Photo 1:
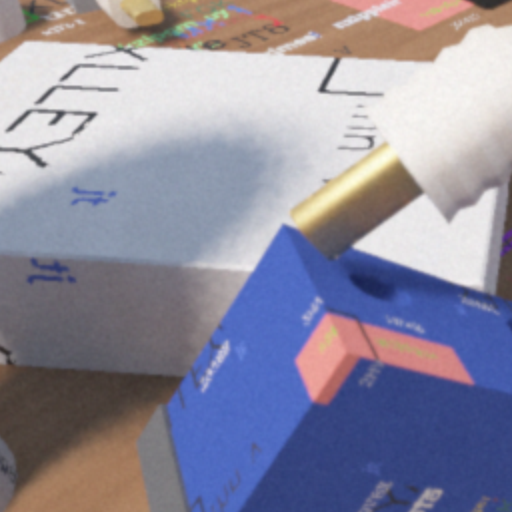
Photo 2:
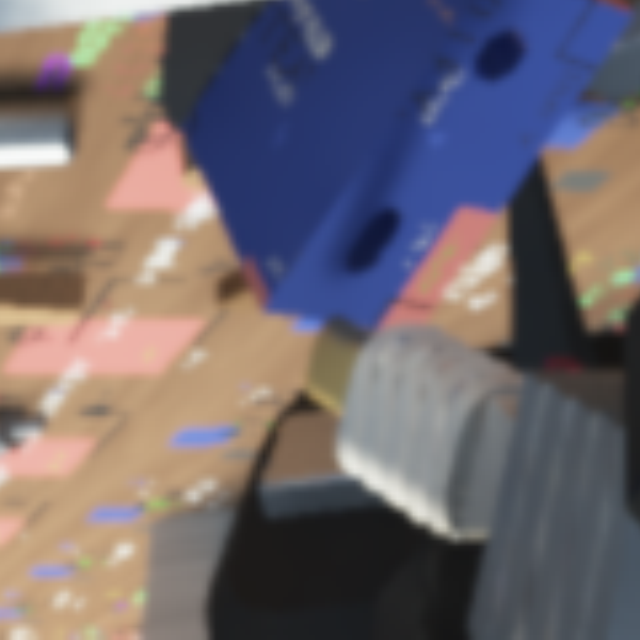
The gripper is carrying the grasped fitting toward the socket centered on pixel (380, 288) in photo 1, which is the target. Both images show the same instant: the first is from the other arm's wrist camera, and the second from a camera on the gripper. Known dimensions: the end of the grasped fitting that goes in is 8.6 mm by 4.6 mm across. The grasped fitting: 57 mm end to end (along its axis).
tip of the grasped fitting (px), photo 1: [309, 237]
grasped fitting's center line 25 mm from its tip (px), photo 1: [485, 109]
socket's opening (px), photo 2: [374, 241]
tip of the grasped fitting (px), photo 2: [325, 354]
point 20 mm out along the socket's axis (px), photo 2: [447, 376]
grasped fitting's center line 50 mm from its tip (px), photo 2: [630, 542]
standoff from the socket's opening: 4 mm
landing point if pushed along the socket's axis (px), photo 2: [314, 330]
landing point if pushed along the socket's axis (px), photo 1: [294, 261]

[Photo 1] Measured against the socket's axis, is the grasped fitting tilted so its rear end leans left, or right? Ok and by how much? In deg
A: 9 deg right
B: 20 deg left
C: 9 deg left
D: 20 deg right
D

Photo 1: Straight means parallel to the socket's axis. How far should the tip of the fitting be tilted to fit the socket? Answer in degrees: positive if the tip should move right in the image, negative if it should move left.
+20°

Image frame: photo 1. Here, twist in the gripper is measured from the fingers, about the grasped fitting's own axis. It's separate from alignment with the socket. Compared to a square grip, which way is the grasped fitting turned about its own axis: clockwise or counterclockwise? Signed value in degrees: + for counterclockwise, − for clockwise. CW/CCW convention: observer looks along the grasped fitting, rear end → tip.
9

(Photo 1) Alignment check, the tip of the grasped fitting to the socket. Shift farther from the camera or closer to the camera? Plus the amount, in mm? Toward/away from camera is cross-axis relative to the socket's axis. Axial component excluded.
farther, 7 mm

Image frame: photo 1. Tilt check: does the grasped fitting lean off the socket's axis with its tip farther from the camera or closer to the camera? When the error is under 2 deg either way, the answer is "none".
closer

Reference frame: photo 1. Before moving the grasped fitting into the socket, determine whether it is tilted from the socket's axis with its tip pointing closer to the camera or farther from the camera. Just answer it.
closer

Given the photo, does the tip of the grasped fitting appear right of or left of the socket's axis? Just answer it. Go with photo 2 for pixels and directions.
left
